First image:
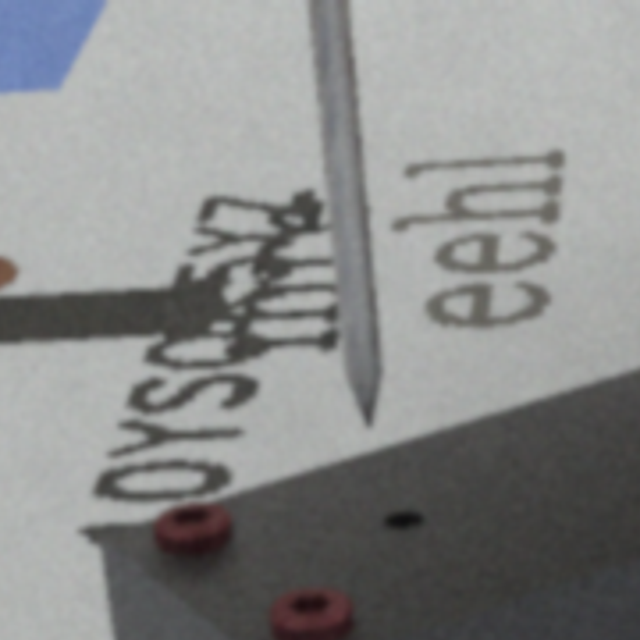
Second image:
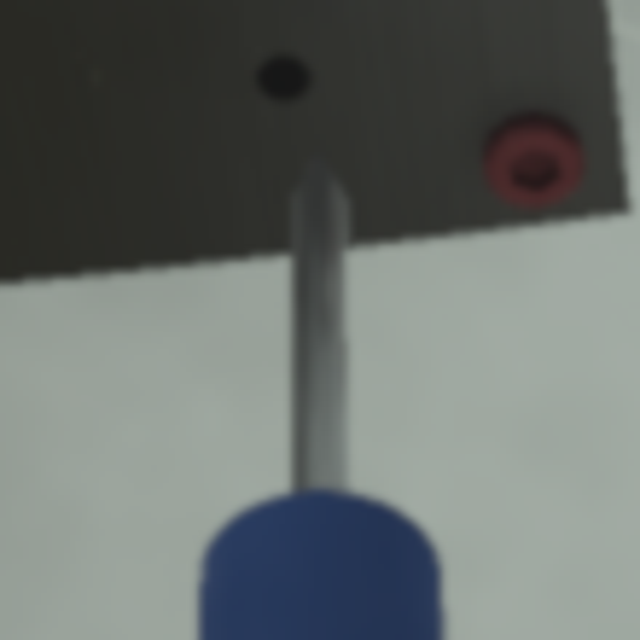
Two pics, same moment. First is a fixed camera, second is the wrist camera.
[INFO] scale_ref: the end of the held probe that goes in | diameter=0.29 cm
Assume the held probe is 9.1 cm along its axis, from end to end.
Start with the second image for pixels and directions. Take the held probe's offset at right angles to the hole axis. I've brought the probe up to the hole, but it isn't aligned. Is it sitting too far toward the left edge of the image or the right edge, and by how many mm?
The right edge, 2.0 mm
